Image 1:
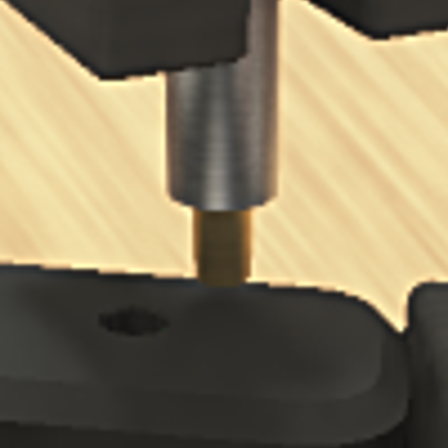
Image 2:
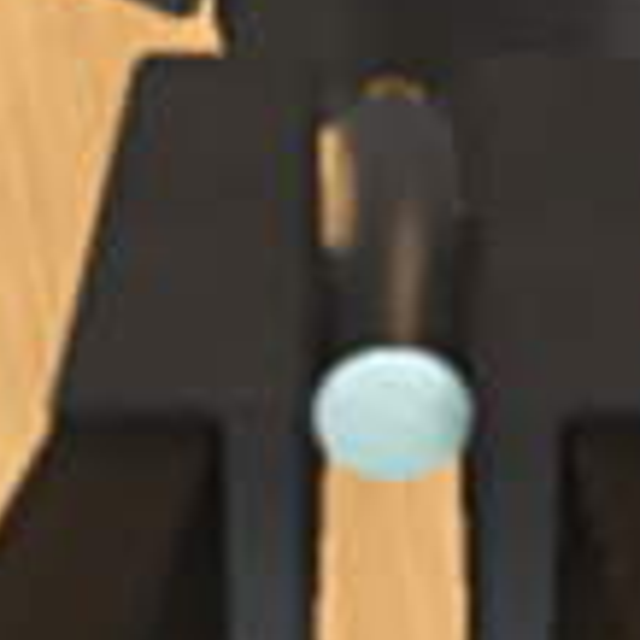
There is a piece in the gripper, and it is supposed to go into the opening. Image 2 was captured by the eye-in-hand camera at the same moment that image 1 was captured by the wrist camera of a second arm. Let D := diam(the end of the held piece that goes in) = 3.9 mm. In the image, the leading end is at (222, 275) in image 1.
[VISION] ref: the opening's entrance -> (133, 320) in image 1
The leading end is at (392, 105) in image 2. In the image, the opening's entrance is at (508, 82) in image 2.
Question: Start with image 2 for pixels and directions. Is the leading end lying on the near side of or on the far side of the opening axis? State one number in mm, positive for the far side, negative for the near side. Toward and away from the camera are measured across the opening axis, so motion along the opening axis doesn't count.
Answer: 1
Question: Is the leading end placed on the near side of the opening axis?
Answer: No
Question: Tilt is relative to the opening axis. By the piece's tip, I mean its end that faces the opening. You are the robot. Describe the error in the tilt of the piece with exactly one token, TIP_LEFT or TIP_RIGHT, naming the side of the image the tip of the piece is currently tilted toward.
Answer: TIP_LEFT
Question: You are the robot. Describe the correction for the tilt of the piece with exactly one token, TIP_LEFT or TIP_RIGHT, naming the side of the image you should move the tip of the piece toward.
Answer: TIP_RIGHT
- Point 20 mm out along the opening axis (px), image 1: (139, 16)
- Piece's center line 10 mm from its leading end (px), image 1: (222, 132)
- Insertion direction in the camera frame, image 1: [-0.05, 0.88, 0.48]
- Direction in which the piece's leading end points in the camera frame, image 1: [0.00, 0.87, 0.50]
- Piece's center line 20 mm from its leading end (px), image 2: (393, 266)
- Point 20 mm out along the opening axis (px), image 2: (506, 239)
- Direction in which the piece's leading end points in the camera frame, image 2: [-0.07, -0.52, 0.85]
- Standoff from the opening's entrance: 2 mm
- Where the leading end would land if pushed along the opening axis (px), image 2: (394, 93)
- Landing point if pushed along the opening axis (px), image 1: (221, 299)
